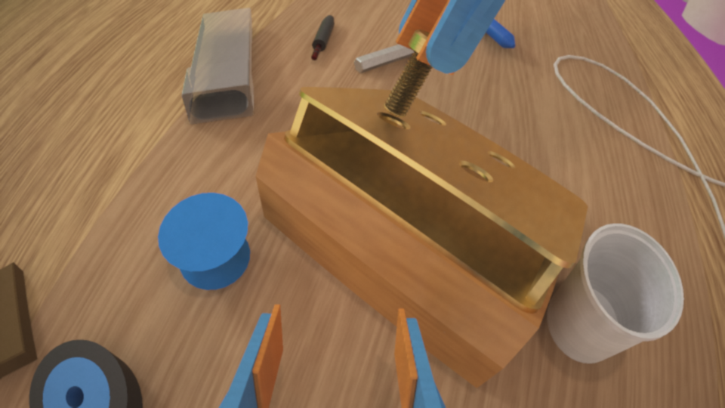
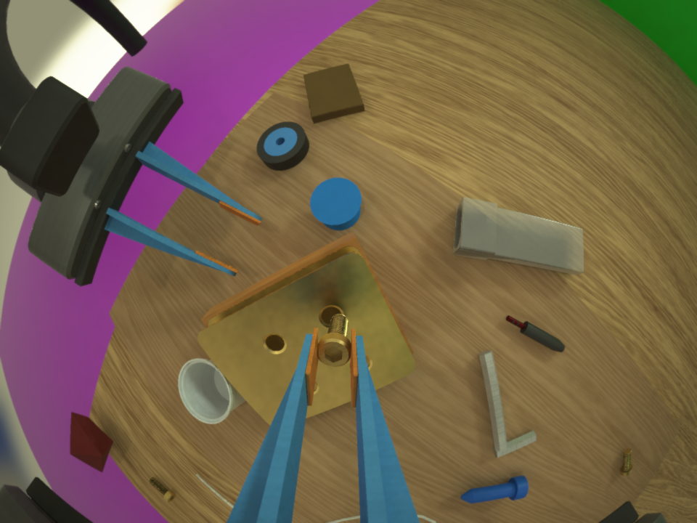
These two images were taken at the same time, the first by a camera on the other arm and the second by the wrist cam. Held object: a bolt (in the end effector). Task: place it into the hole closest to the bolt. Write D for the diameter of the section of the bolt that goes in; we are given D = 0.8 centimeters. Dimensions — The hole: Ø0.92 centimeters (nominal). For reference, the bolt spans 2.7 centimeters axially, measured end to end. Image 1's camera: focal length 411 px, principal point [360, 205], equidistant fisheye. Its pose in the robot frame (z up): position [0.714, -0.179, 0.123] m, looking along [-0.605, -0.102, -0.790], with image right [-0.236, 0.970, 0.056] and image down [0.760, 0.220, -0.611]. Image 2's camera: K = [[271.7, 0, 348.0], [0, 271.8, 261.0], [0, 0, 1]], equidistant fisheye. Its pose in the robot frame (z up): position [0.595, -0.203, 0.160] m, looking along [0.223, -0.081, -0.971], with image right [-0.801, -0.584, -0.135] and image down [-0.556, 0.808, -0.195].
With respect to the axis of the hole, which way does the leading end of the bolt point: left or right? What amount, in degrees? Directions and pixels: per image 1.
4.7 degrees left

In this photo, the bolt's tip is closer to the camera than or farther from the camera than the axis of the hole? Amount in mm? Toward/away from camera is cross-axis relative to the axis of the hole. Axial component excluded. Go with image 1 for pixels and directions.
3.6 mm farther

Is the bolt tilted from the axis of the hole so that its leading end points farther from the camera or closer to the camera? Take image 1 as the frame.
farther

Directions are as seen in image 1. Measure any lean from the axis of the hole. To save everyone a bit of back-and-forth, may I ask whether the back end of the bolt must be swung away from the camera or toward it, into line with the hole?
Away
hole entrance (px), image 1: [393, 120]
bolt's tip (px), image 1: [394, 110]
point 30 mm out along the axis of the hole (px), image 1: [432, 32]
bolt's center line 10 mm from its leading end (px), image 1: [408, 84]
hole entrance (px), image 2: [331, 316]
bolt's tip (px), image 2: [339, 321]
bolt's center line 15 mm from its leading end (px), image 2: [336, 338]
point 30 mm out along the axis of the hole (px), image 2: [334, 353]
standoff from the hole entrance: 2.0 mm
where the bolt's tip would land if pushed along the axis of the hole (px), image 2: [339, 319]
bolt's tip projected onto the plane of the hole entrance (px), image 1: [391, 116]

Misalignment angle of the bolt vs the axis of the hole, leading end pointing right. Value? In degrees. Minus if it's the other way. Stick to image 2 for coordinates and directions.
8.3
